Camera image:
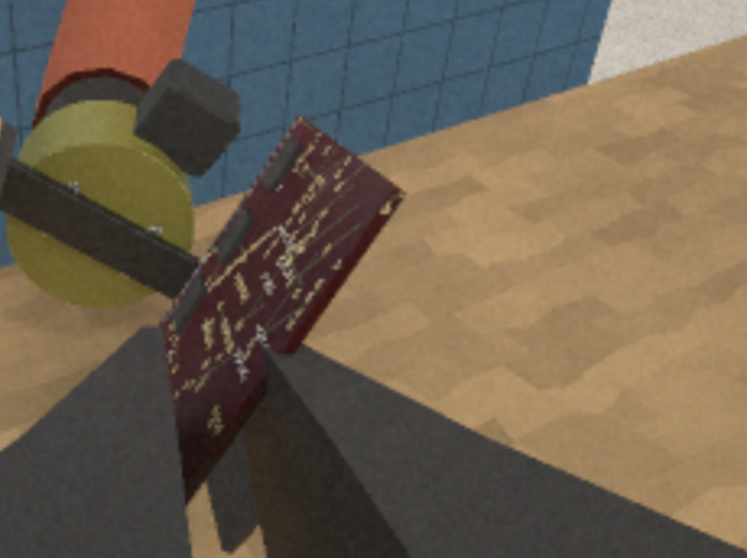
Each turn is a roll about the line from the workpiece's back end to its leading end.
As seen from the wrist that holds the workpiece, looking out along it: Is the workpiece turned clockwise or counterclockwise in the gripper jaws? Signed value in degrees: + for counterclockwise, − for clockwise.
-32
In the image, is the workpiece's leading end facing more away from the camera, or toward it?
Away
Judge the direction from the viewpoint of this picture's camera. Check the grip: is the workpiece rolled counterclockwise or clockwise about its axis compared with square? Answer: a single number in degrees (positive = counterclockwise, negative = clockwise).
-32
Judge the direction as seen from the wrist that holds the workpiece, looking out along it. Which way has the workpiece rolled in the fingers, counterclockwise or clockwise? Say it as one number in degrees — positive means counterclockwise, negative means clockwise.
-32
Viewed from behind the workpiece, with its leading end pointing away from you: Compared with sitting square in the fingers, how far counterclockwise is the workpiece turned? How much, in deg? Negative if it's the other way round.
-32
